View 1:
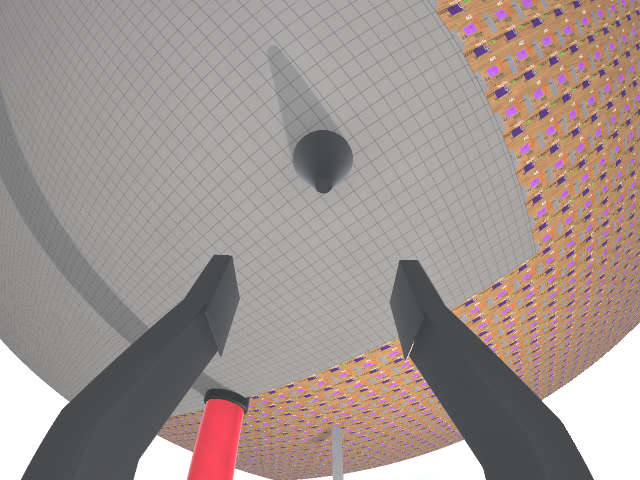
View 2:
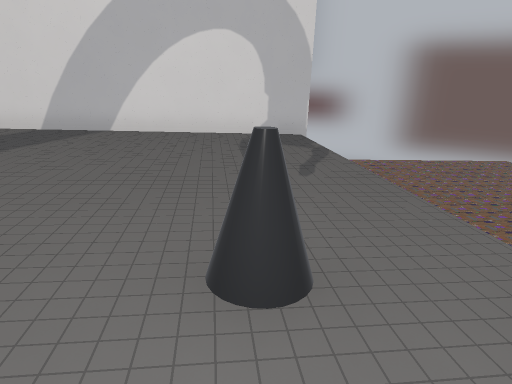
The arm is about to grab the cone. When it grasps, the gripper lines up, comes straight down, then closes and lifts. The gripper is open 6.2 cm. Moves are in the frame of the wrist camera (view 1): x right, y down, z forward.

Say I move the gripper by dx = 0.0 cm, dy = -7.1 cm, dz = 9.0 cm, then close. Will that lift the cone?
Yes

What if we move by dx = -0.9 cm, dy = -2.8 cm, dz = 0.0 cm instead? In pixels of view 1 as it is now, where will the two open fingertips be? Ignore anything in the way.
(215, 206) and (372, 210)

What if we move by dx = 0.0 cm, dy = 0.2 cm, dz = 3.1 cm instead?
(254, 273) and (377, 276)
